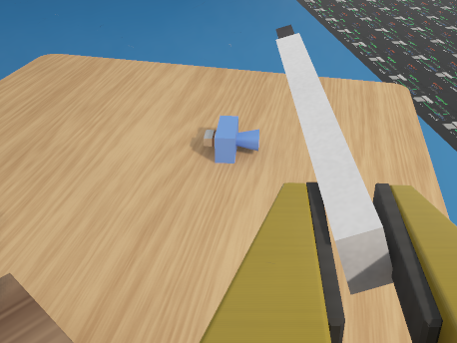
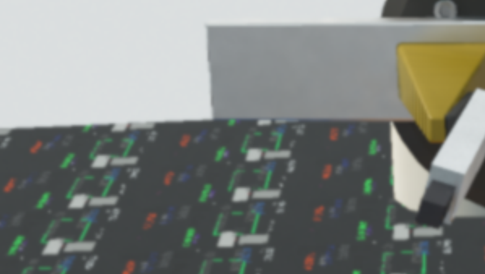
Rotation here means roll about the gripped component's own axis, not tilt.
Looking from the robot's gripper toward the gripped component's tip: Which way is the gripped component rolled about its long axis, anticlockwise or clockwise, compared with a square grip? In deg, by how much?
Anticlockwise, 18°
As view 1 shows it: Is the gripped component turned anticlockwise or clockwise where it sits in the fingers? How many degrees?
Anticlockwise, 18°
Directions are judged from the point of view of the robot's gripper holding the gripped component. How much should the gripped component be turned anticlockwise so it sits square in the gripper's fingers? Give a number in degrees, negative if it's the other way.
-18
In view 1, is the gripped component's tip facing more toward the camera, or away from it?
Away
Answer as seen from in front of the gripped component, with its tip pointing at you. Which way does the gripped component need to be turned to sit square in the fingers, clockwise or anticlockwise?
Anticlockwise
